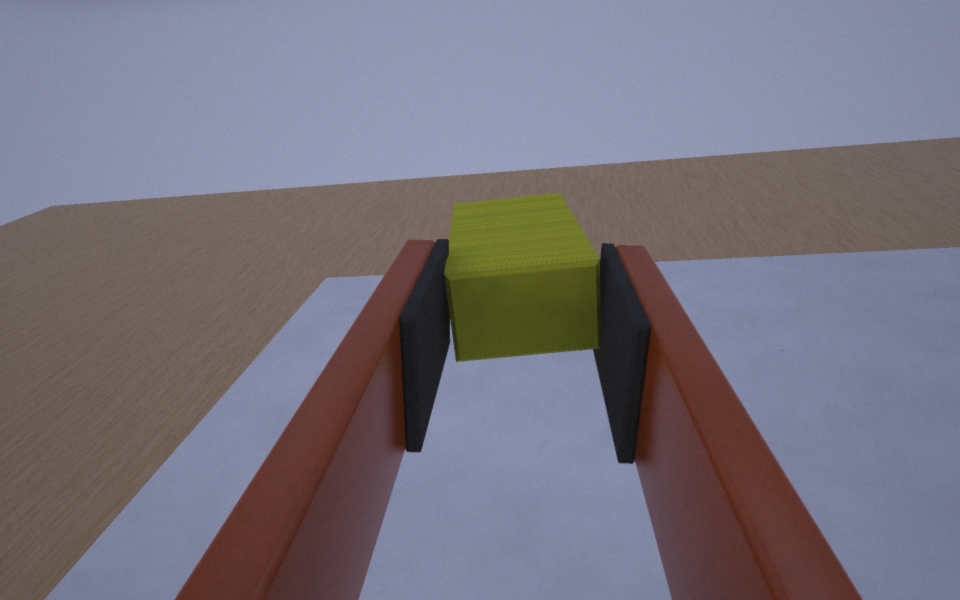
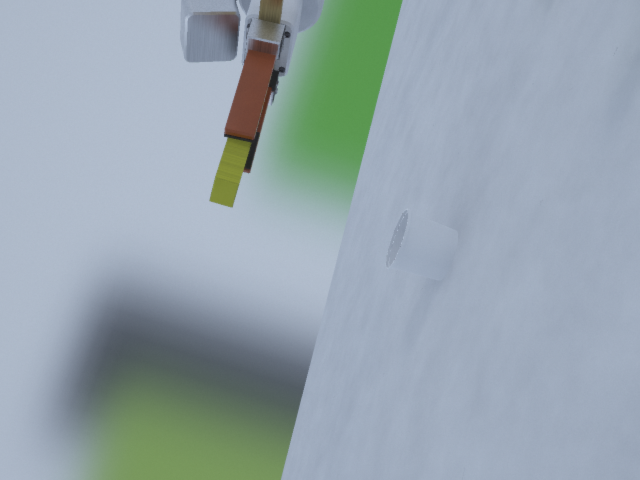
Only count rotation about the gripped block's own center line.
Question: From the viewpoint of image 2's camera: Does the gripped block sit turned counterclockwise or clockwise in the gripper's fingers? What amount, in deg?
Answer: 6 deg clockwise
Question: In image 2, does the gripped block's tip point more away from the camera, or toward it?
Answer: Toward
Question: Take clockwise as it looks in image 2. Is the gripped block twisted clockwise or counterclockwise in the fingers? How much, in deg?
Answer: 6 deg clockwise
